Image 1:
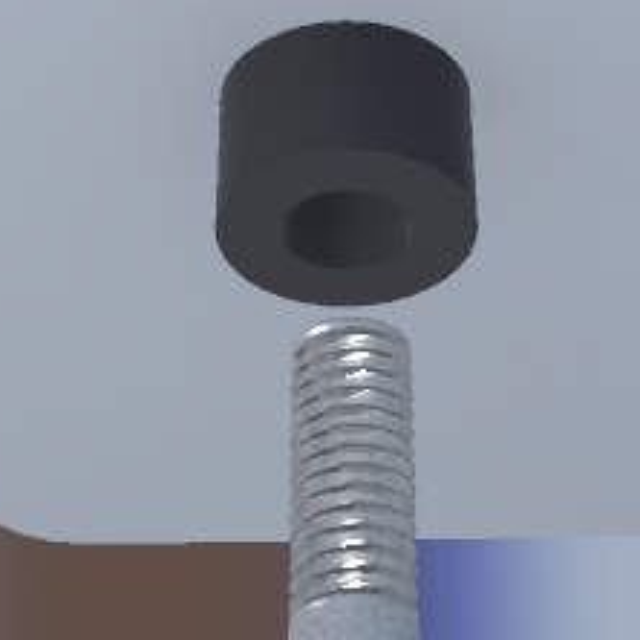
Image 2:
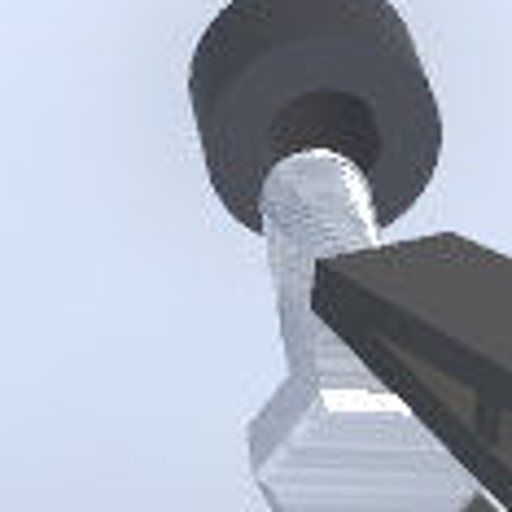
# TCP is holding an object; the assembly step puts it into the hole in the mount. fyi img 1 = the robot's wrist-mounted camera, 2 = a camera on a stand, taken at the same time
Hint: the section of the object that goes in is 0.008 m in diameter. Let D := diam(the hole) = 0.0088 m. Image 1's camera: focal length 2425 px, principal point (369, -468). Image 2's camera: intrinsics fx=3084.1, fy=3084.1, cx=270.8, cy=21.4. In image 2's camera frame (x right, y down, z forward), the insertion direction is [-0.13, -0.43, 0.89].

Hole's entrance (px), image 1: (346, 230)
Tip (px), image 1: (351, 346)
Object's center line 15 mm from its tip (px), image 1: (353, 573)
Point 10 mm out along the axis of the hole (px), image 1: (347, 363)
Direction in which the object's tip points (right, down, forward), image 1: [-0.01, -0.66, 0.75]
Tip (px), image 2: (314, 196)
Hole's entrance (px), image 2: (323, 143)
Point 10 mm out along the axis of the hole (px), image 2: (344, 209)
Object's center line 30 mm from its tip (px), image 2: (359, 425)
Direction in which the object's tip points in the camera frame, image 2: [-0.08, -0.43, 0.90]
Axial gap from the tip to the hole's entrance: 8 mm
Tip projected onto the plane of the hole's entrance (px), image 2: (299, 146)
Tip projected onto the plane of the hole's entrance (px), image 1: (350, 246)

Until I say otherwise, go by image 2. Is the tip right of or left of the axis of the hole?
Left

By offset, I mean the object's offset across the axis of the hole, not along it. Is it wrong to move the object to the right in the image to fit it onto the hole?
No
